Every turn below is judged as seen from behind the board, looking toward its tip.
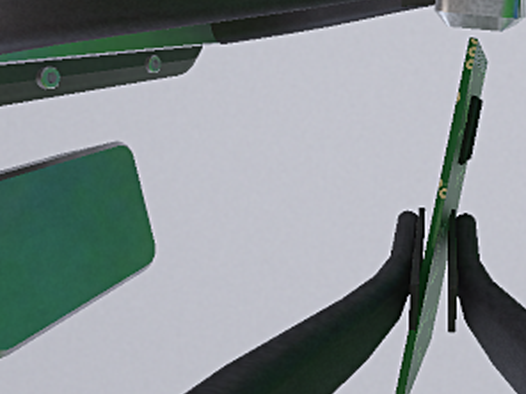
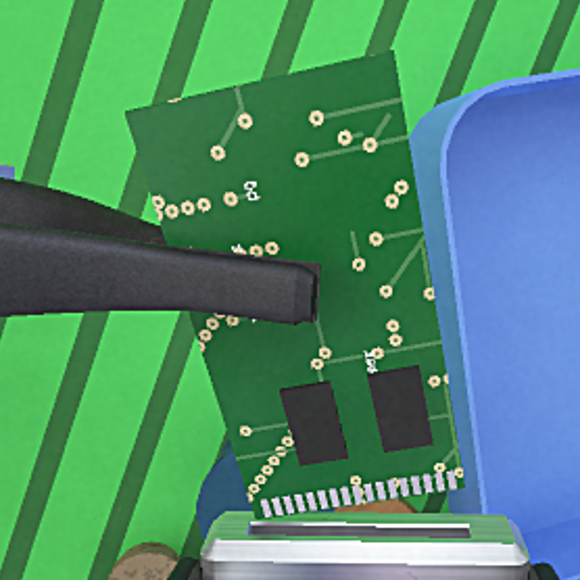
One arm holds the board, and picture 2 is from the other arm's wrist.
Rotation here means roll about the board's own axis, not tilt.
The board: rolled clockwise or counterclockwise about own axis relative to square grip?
counterclockwise
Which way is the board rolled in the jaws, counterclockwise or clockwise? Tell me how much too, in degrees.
8° counterclockwise
